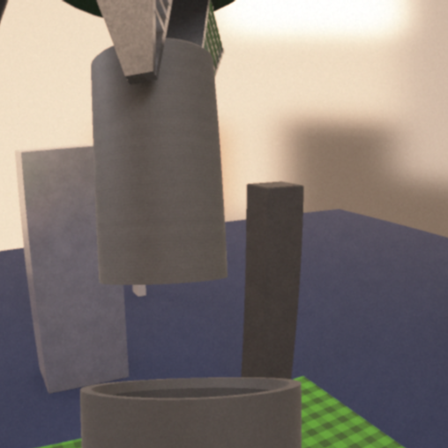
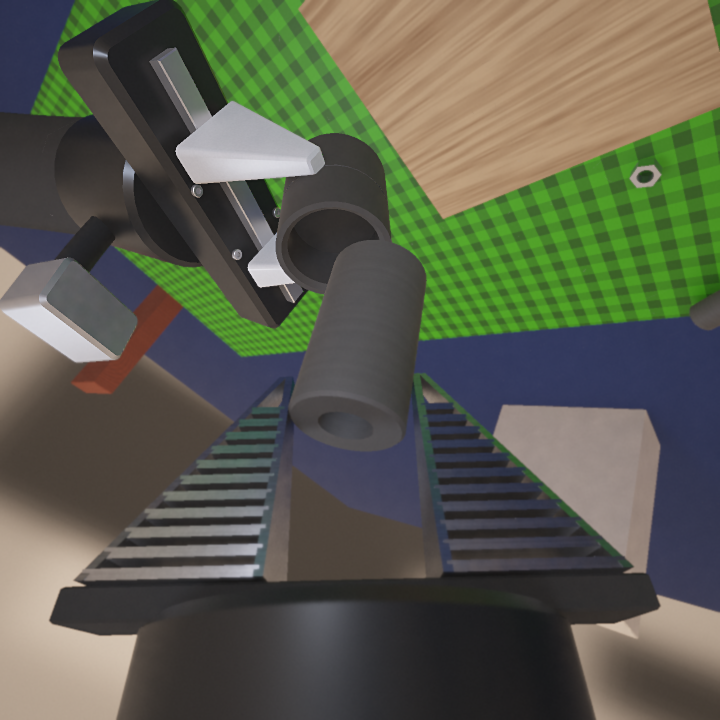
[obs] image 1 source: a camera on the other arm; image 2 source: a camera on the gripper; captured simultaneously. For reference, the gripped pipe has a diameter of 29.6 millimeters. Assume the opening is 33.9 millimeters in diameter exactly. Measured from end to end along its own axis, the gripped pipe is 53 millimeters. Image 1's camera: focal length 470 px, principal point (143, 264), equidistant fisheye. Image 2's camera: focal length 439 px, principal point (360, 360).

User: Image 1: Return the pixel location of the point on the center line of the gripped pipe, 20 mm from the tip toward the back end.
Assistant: (159, 192)
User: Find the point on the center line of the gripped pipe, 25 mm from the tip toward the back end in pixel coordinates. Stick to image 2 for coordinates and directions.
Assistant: (365, 339)
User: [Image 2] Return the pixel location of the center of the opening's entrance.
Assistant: (334, 253)
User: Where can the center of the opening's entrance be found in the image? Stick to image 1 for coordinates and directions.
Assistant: (190, 386)
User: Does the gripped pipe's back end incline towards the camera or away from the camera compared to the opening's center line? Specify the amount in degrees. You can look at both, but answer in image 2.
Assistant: 2° away
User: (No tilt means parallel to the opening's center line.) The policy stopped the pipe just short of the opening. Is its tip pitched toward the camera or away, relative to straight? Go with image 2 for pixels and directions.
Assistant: Its tip is pitched toward the camera.
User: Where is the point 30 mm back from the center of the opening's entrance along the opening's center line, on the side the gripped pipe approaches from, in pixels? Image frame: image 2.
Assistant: (332, 313)
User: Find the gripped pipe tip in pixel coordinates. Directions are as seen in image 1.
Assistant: (163, 279)
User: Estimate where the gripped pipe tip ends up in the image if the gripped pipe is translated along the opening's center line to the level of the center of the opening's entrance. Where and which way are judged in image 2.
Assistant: (376, 232)
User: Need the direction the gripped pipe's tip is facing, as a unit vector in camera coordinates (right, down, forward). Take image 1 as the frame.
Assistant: [0.05, 1.00, 0.04]
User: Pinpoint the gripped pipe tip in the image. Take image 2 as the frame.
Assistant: (379, 277)
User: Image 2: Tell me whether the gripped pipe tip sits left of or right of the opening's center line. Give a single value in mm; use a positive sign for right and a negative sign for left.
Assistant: +15.0
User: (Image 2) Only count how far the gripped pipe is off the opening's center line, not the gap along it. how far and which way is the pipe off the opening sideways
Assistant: 15.0 mm right
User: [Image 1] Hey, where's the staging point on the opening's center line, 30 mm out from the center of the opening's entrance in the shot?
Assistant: (185, 233)
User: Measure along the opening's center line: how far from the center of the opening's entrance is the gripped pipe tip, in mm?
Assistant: 23.3 mm
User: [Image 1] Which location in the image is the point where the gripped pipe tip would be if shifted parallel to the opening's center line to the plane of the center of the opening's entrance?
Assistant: (165, 380)
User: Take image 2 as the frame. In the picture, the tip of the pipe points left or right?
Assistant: right
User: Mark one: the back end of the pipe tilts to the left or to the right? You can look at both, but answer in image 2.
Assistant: left
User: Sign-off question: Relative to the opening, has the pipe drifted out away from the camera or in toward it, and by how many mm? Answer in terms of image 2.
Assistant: In toward the camera, 8.8 mm
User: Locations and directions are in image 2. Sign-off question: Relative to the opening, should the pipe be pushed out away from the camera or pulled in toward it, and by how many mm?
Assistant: Out away from the camera, 8.8 mm
